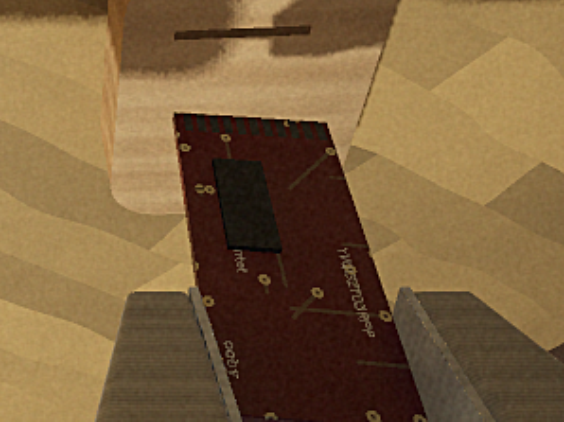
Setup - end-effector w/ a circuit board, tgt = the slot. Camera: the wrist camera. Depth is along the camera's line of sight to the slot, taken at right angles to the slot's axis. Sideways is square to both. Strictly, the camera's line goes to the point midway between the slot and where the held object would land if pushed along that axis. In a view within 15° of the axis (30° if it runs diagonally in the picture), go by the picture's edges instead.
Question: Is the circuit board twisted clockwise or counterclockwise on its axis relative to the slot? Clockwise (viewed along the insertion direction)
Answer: clockwise
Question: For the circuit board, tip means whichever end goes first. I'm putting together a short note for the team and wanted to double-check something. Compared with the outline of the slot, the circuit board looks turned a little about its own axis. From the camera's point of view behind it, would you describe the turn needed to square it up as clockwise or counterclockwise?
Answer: Counterclockwise
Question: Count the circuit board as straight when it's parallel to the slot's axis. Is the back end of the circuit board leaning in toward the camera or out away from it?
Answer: toward
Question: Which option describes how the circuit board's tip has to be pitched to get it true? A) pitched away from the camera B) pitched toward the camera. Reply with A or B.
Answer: B
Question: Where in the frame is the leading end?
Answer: (248, 119)
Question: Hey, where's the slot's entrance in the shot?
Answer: (242, 32)
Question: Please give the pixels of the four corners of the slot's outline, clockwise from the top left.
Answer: (174, 31), (311, 25), (309, 34), (173, 40)
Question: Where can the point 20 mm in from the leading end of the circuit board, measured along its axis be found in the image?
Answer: (273, 226)
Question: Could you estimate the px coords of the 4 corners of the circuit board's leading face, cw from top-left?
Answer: (173, 111), (326, 121), (323, 128), (172, 118)
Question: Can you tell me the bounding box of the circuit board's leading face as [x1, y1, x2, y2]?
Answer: [172, 111, 326, 128]
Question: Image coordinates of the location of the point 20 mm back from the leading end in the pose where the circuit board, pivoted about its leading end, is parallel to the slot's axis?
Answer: (288, 227)
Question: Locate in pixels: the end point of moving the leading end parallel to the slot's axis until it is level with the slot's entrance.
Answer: (216, 33)
